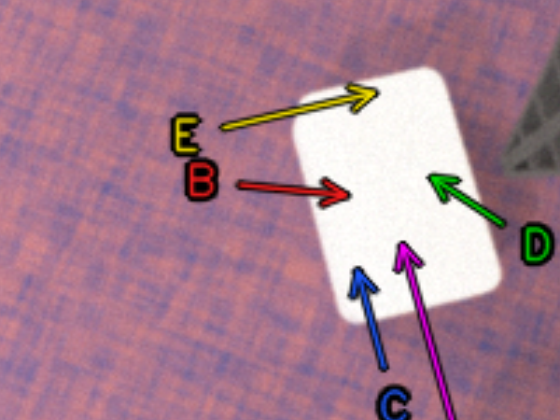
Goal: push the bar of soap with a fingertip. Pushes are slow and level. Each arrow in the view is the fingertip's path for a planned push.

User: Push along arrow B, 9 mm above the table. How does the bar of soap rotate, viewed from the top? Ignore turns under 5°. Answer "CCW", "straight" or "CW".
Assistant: straight

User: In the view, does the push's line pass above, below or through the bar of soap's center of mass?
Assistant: Through it

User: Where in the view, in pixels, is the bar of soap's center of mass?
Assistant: (390, 197)

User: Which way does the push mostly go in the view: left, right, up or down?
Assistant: right

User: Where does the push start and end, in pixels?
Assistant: From (239, 184) to (345, 195)
